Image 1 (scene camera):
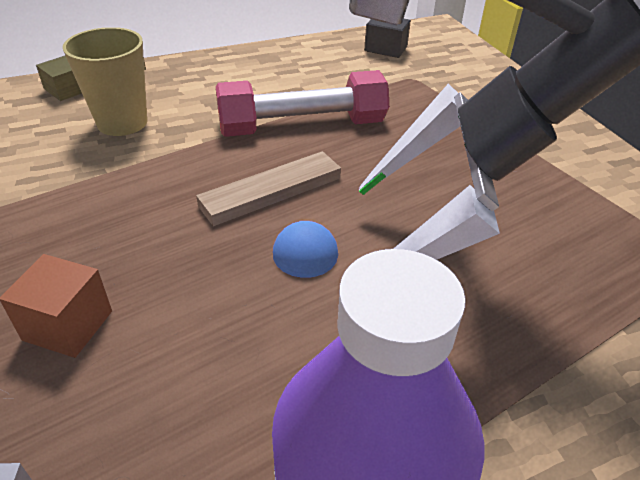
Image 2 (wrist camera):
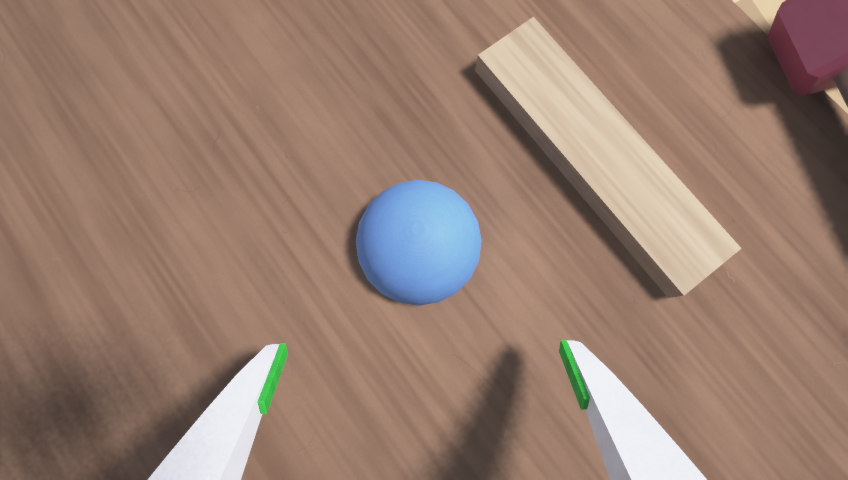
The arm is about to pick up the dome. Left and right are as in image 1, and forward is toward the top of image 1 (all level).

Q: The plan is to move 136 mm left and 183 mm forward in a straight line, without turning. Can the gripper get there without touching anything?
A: No
